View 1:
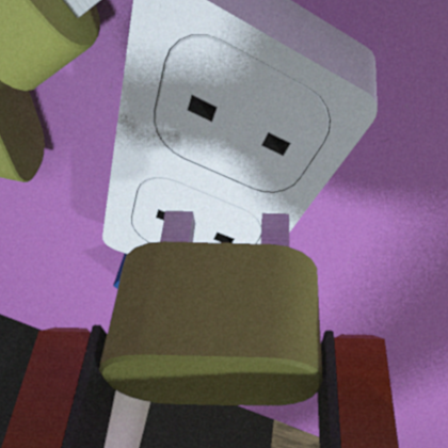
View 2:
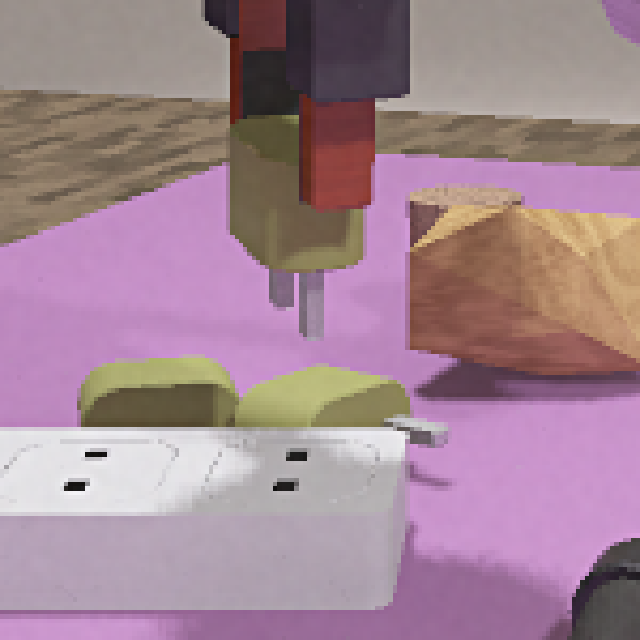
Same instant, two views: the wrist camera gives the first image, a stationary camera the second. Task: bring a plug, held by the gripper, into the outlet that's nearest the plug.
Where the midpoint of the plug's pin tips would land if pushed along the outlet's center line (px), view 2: (298, 471)
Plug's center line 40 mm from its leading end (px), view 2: (296, 145)
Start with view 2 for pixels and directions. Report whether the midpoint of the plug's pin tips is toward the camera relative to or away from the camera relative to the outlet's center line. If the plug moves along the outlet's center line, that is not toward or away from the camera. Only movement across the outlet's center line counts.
Toward
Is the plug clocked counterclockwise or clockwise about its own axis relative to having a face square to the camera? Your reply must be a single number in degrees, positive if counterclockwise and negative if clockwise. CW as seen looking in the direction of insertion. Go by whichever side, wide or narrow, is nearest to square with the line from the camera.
+17
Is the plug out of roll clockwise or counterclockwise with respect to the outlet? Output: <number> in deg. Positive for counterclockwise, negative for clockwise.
+24
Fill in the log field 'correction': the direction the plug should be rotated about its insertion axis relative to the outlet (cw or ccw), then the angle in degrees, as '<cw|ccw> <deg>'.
cw 24
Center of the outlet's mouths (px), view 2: (291, 469)
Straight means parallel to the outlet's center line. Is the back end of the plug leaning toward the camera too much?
Yes
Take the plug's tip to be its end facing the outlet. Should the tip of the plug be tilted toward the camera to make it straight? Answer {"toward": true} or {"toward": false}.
{"toward": true}
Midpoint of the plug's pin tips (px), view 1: (228, 216)
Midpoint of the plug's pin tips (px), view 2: (296, 321)
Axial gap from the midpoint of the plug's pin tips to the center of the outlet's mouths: 34.4 mm
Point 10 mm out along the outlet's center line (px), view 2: (291, 426)
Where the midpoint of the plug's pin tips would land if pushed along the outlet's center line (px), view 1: (247, 124)
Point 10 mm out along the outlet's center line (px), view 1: (235, 150)
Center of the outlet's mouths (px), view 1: (240, 127)
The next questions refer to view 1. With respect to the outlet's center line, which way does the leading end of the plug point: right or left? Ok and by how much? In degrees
Left, 5 degrees
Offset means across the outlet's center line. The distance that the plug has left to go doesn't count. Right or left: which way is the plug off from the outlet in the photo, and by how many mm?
Right, 1.8 mm
